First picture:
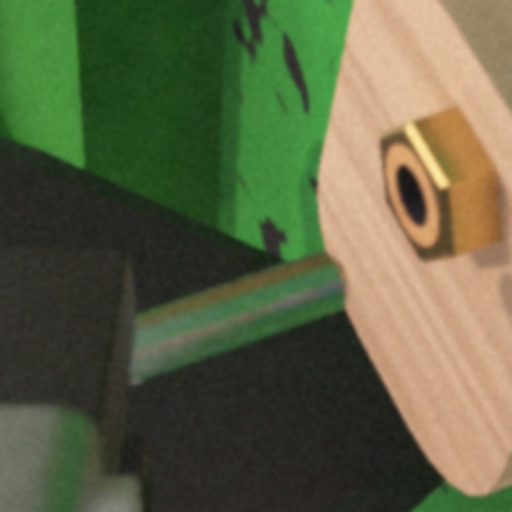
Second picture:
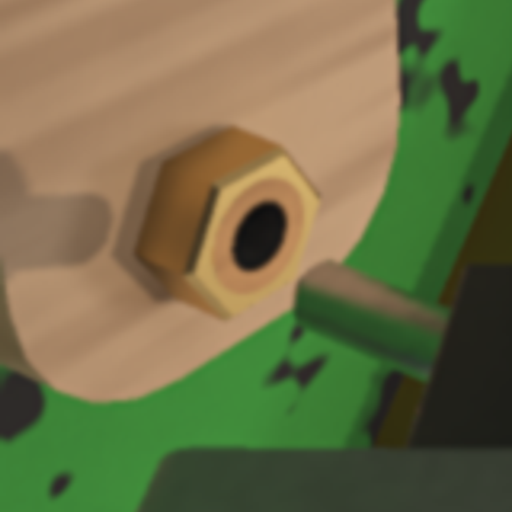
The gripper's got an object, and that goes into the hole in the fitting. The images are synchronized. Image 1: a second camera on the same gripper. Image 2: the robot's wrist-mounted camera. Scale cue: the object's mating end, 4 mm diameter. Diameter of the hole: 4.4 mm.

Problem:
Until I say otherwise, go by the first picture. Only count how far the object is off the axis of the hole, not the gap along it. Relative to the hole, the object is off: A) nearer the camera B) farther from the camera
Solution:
A
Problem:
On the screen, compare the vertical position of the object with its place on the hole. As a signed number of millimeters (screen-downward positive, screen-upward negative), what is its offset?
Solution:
+3.4 mm
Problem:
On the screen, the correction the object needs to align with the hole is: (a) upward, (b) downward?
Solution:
(a) upward
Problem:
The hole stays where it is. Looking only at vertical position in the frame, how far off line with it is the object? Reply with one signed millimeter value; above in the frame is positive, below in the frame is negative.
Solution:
-3.4 mm
